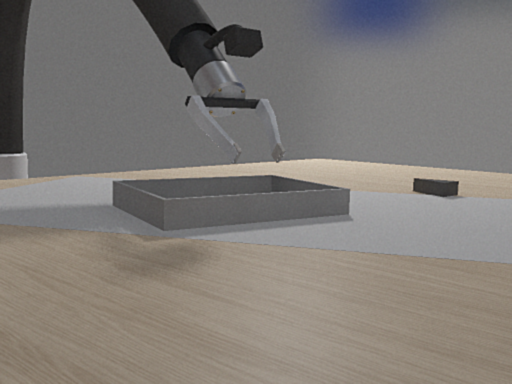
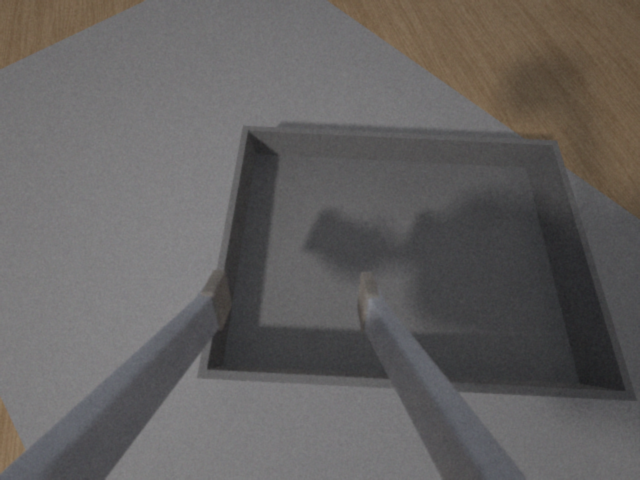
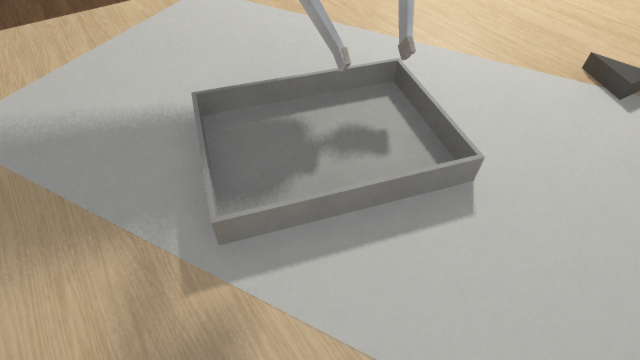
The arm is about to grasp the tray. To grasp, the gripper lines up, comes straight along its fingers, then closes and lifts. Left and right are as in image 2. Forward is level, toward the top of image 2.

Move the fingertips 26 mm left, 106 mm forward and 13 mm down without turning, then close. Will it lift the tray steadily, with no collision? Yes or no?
No

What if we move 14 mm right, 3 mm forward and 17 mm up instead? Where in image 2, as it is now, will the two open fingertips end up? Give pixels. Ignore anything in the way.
(254, 273) and (402, 275)

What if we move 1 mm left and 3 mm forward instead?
(226, 282) and (355, 283)

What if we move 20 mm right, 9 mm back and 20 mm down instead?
(279, 314) and (394, 315)

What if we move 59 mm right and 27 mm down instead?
(355, 297) and (462, 298)

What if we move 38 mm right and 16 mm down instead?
(316, 294) and (431, 295)

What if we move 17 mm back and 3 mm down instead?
(226, 329) and (359, 331)

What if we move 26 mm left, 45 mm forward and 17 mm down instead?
(201, 213) and (304, 214)
